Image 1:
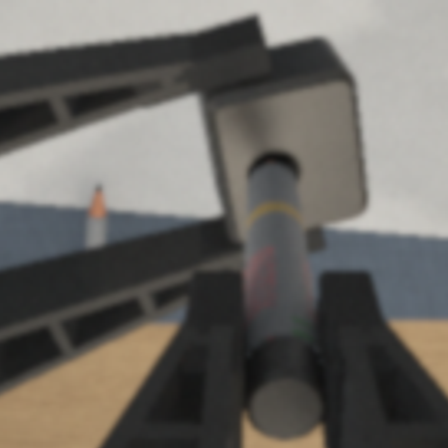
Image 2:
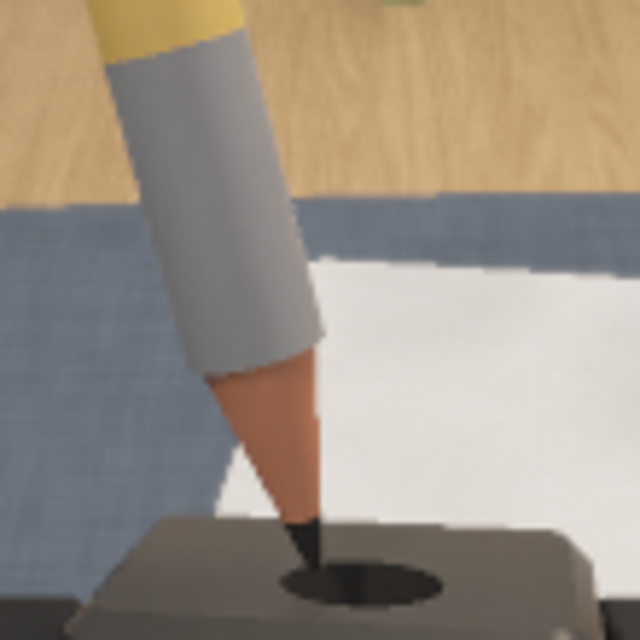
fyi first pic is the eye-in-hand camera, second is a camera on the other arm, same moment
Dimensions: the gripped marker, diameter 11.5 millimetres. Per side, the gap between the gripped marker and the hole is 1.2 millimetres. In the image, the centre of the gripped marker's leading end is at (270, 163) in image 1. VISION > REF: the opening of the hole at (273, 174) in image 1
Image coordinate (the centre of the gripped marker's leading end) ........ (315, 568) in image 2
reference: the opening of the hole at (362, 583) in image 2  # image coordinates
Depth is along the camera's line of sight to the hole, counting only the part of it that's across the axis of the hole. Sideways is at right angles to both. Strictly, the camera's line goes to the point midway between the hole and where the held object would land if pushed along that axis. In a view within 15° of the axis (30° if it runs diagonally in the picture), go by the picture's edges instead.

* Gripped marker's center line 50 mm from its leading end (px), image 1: (275, 237)
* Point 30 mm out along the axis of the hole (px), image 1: (301, 241)
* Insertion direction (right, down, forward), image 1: [-0.17, -0.53, 0.83]
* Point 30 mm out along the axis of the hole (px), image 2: (370, 228)
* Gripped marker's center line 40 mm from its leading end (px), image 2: (191, 109)
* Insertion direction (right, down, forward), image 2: [-0.01, 0.97, 0.24]
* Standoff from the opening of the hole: 1.2 mm
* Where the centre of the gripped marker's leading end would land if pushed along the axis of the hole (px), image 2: (315, 582)
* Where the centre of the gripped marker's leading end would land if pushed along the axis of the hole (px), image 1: (269, 161)

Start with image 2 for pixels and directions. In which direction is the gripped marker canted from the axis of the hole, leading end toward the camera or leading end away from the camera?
Away

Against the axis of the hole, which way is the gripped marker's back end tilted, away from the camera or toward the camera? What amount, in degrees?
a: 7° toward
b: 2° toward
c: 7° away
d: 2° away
a

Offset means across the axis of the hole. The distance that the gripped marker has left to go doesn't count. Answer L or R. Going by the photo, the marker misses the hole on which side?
L

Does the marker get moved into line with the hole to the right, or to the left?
right
